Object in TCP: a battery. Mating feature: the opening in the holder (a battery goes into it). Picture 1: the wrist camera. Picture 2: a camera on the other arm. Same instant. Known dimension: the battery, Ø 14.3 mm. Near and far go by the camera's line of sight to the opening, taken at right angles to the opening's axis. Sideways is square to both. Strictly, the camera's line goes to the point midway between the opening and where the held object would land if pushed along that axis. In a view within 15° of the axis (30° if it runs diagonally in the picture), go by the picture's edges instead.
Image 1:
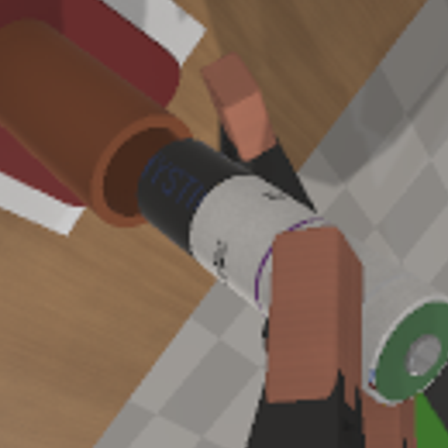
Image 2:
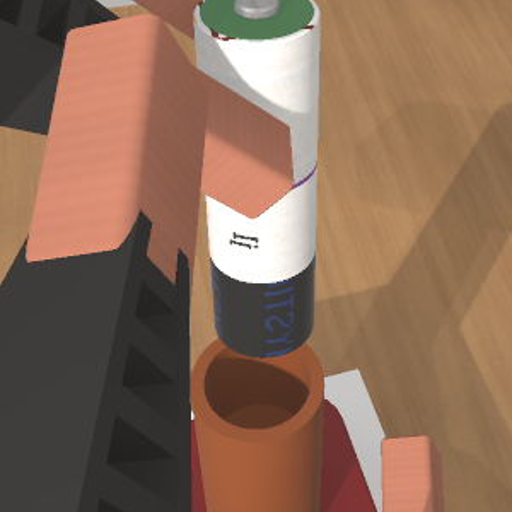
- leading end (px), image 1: [177, 183]
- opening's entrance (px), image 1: [144, 172]
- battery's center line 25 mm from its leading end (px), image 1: [280, 256]
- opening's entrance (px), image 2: [257, 381]
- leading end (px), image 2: [264, 322]
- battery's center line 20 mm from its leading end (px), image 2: [261, 215]
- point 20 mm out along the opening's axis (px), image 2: [253, 299]
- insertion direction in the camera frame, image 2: [-0.01, 0.69, 0.72]
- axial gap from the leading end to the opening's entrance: 10 mm
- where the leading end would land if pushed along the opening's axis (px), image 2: [265, 360]
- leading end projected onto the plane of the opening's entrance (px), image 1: [140, 153]
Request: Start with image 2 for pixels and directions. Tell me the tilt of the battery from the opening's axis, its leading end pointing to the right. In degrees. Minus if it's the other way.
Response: -1
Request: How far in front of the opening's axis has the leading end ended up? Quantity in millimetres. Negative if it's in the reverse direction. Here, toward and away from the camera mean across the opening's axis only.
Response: -4
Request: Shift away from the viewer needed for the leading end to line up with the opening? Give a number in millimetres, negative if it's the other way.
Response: -4
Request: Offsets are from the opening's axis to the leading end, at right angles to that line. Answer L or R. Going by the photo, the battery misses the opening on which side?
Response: R
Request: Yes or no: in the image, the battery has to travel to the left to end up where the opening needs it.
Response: Yes
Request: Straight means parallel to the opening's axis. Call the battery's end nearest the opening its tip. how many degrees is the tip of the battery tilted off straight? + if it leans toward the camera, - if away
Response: +8°
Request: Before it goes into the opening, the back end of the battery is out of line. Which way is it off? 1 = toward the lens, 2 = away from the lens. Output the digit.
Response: 2
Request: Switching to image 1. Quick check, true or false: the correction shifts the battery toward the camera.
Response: False
